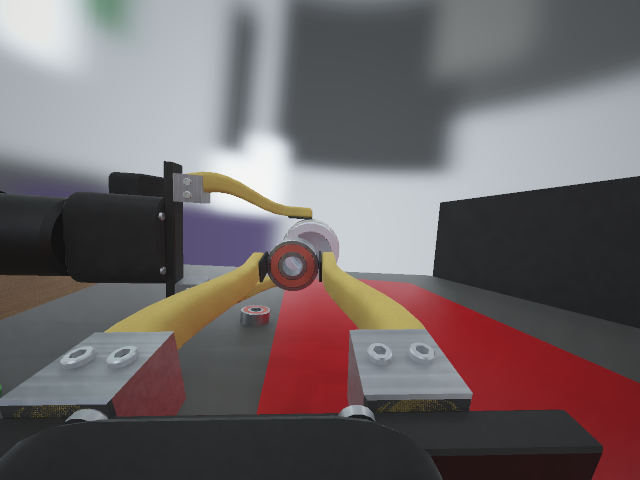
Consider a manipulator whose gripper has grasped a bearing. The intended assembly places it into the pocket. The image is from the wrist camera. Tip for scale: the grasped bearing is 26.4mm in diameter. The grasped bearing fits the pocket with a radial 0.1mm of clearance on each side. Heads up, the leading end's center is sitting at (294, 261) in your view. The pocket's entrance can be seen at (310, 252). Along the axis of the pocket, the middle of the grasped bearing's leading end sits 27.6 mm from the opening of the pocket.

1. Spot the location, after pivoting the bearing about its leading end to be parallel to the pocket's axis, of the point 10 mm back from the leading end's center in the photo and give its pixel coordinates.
(292, 266)
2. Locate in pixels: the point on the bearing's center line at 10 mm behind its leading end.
(292, 265)
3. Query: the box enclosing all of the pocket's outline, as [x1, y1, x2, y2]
[290, 232, 330, 271]
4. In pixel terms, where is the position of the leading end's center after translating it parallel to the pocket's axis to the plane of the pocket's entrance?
(298, 250)
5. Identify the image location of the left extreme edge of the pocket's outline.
(290, 252)
